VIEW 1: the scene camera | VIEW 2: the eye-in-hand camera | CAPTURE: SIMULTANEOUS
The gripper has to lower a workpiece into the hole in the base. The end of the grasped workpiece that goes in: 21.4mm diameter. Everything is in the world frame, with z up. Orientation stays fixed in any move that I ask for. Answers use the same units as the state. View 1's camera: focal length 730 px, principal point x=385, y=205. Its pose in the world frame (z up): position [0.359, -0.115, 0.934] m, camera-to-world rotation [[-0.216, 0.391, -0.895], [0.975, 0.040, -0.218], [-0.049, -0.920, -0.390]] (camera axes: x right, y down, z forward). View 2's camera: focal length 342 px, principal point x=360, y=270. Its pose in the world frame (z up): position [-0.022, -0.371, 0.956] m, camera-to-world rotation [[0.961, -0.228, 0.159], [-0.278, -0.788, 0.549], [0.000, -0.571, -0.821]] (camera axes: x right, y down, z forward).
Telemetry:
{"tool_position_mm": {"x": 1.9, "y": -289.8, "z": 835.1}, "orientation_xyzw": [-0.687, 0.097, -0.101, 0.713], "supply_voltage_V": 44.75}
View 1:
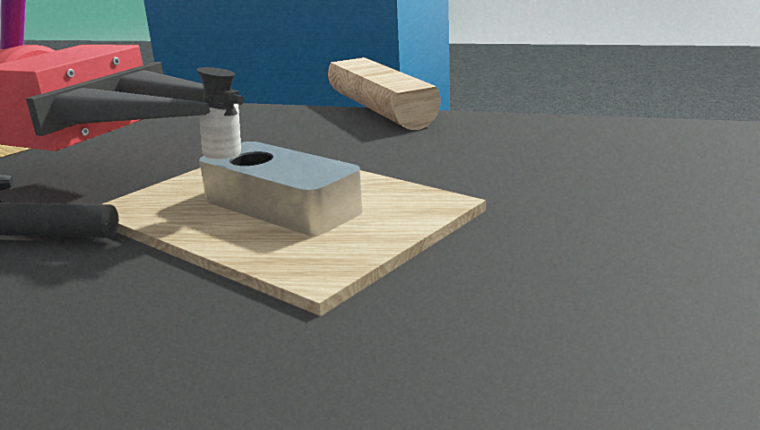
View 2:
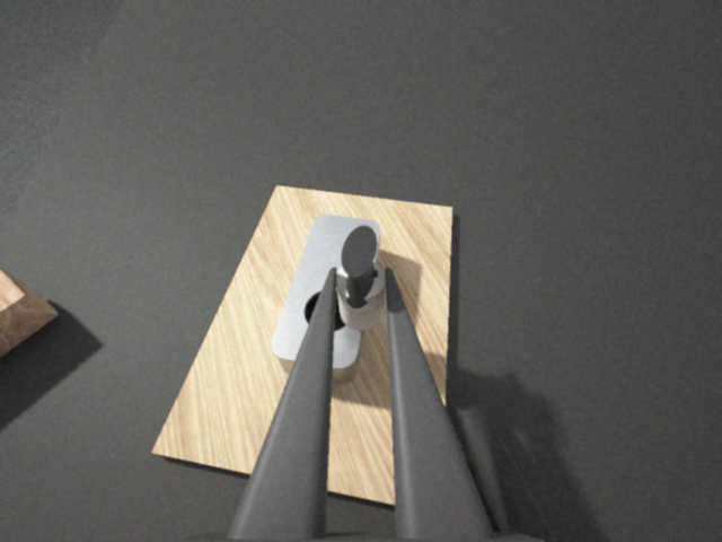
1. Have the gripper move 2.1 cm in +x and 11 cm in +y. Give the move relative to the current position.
{"x": 21.0, "y": 110.0, "z": 0.0}

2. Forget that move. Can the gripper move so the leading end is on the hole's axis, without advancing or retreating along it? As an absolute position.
{"x": -13.5, "y": -279.4, "z": 835.1}
